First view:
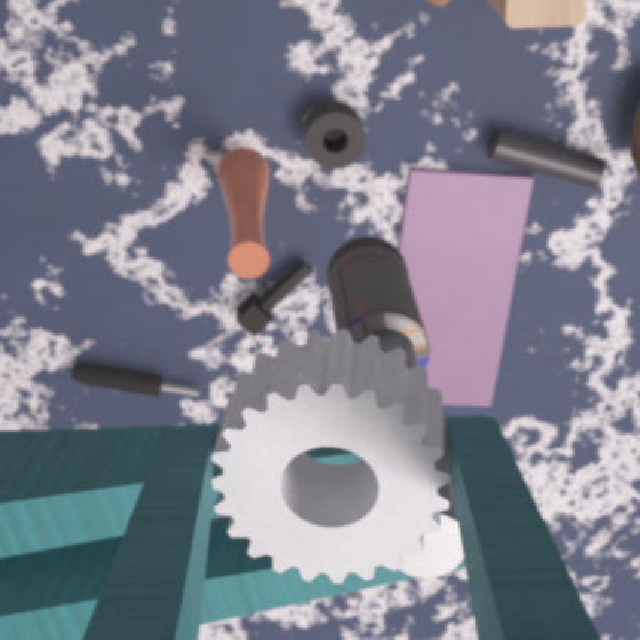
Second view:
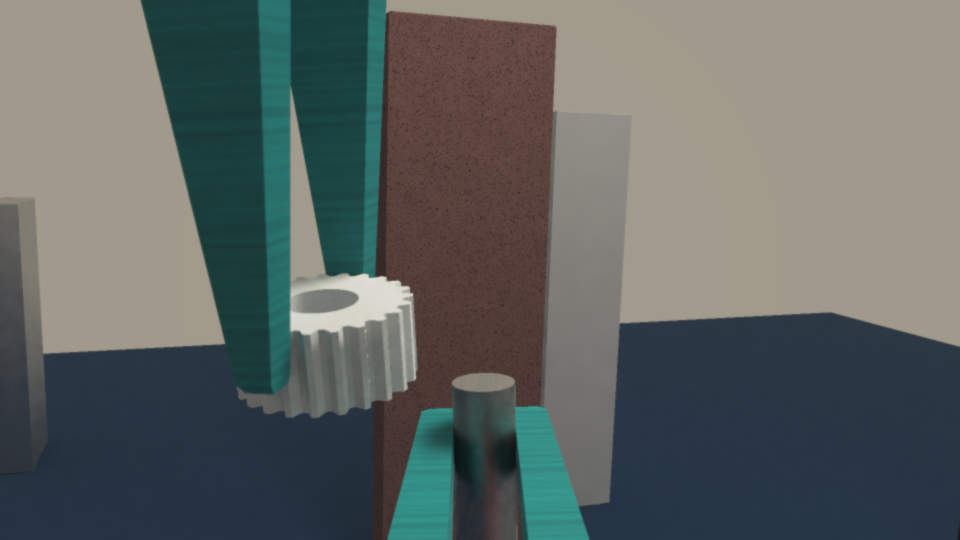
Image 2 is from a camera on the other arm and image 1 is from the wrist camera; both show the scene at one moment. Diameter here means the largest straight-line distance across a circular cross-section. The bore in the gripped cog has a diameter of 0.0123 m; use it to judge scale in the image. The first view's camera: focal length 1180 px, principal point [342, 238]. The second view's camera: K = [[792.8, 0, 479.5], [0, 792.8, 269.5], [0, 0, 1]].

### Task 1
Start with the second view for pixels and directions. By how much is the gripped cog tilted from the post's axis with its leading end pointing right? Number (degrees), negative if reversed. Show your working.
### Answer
Leading end at [328, 376]
10 mm back along its center line: [323, 321]
If it were straight, that would be at [325, 318]
The difference has a component of 1.5 px left
At about 6.05 px/mm, that's 1.5 / 6.05 = 0.2 mm
Its rear end leans asin(0.2 / 10) = 1° that way, so its leading end points right
Answer: +1

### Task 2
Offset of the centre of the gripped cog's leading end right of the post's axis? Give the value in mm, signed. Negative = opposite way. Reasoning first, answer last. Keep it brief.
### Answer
Leading end at [328, 376], post at [483, 382]
Gap along the axis ≈ 4.1 mm
Pushed straight on, it lands at [330, 399]
Its miss has a component of 153.9 px left
Scale that way ≈ 5.7 px/mm
Offset = 153.9 / 5.7 = 27.0 mm
Answer: -27.0

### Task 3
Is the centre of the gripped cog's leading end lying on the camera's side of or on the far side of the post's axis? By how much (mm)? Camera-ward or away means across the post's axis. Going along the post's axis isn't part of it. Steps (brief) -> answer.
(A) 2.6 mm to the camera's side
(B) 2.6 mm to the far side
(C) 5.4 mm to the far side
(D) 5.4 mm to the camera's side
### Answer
The second view: leading end at [328, 376], post at [483, 382]
The first view: leading end at [336, 427], post at [429, 546]
Let g be the gap along the axis, d the offset away from the second view's camera, and s the offset to the right in the second view
s ≈ -27.0 mm
In the second view it looks 1.5 mm out along the axis: 0.96 g + 0.3 d + 0.03 s = 1.5
In the first view it looks -8.6 mm across the axis (right is positive): 0.99 d + 0.12 s = -8.6
Solving: g = 4.1 mm, d = -5.4 mm
Answer: D

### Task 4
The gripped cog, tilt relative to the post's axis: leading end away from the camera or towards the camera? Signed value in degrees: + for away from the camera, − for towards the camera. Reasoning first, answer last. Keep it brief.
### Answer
Leading end at [328, 376]
10 mm back along its center line: [323, 321]
If it were straight, that would be at [325, 318]
The difference has a component of 1.9 px towards the camera
At about 1.42 px/mm, that's 1.9 / 1.42 = 1.3 mm
Its rear end leans asin(1.3 / 10) = 7° that way, so its leading end points away from the camera
Answer: +7
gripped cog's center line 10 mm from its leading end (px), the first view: [331, 470]
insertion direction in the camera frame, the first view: [-0.08, -0.39, 0.92]
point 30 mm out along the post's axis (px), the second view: [480, 216]
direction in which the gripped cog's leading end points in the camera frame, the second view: [0.03, 0.96, 0.29]
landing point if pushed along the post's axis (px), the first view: [334, 411]
